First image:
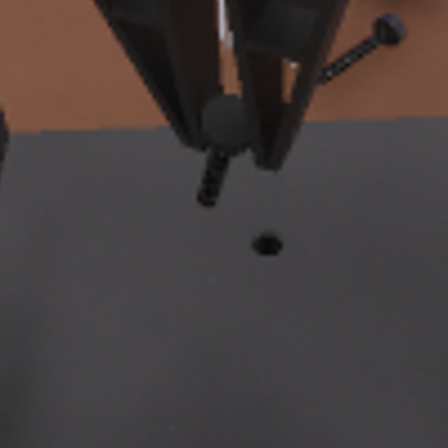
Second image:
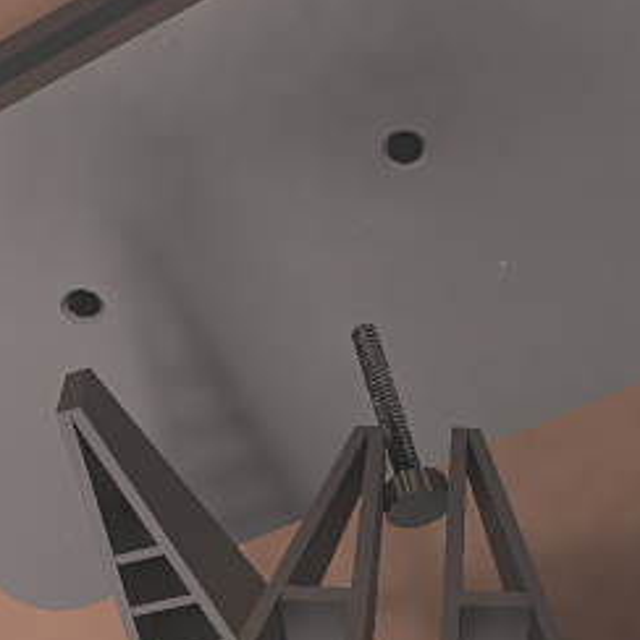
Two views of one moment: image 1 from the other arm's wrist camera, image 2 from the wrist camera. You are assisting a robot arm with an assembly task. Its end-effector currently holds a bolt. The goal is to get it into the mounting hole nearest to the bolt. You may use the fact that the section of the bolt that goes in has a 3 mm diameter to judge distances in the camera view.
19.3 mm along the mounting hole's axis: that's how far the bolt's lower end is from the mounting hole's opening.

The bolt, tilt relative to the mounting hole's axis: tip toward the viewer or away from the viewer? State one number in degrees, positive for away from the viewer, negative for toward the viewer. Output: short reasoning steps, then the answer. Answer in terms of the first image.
If it were straight, the bolt would be seen about 42° from end-on
It's seen about 24° from end-on
Its rear end leans 42 - 24 = 18° toward the viewer, so its tip points away from the viewer
Answer: +18

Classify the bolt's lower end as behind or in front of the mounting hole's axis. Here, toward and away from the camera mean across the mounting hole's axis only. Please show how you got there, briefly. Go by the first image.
The first image: tip at [207, 198], mounting hole at [267, 242]
The second image: tip at [363, 331], mounting hole at [405, 151]
Let g be the gap along the axis, d the offset away from the first image's camera, and s the offset to the right in the first image
s ≈ -8.9 mm
In the first image it looks 5.6 mm out along the axis: 0.63 g + 0.77 d + 0.03 s = 5.6
In the second image it looks 19.5 mm out along the axis: 0.52 g - 0.78 d - 0.34 s = 19.5
Solving: g = 19.4 mm, d = -8.2 mm
Answer: in front

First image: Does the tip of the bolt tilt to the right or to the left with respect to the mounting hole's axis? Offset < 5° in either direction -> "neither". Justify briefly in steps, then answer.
Tip at [207, 198]
20 mm back along its center line: [226, 134]
If it were straight, that would be at [206, 92]
The difference has a component of 21.4 px to the right
At about 8.1 px/mm, that's 21.4 / 8.1 = 2.6 mm
Its rear end leans asin(2.6 / 20) = 7° that way, so its tip points to the left
Answer: left

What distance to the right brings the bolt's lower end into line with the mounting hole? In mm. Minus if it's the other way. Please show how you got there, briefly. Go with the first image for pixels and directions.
Tip at [207, 198], mounting hole at [267, 242]
Gap along the axis ≈ 19.3 mm
Pushed straight in, it lands at [209, 283]
Its miss has a component of 58.2 px to the left
Scale that way ≈ 6.53 px/mm
Offset = 58.2 / 6.53 = 8.9 mm
Answer: +8.9
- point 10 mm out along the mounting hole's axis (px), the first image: [270, 199]
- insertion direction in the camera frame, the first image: [-0.04, 0.70, 0.71]
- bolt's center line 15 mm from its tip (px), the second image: [397, 439]
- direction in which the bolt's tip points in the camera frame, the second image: [-0.26, -0.81, 0.53]
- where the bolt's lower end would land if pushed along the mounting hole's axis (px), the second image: [365, 232]

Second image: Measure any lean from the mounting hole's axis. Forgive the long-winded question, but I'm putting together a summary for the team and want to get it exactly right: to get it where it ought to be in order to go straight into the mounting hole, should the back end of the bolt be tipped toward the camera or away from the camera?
Toward

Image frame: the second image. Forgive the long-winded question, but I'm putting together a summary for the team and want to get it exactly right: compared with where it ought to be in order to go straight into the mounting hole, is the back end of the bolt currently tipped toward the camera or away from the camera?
Away
